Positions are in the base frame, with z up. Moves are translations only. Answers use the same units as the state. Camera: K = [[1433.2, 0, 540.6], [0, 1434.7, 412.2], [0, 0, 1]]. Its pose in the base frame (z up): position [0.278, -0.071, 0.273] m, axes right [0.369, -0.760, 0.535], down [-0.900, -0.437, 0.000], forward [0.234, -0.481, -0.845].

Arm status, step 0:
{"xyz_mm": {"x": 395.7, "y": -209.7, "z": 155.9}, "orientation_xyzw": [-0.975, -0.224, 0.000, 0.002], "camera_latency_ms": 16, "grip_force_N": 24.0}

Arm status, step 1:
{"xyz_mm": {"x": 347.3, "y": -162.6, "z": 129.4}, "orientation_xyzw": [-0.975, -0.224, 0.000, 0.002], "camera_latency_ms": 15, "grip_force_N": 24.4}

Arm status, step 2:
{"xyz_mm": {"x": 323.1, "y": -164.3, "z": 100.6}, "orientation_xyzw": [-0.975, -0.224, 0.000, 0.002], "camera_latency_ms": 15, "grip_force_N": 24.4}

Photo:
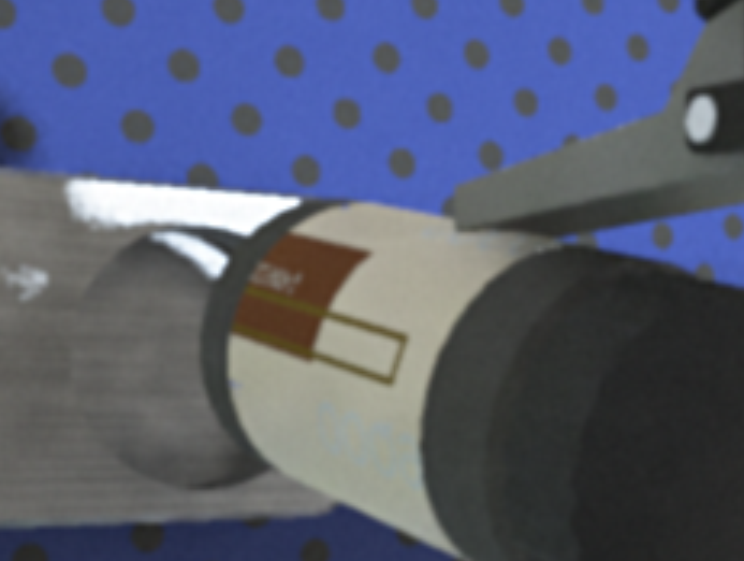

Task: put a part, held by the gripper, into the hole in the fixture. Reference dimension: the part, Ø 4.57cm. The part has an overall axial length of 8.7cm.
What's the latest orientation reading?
[-0.975, -0.224, 0.000, 0.002]
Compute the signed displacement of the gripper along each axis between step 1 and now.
{"x": -24.2, "y": -1.7, "z": -28.8}
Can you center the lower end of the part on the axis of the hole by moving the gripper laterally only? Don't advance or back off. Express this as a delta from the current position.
{"x": -5.0, "y": 4.7, "z": 0.0}
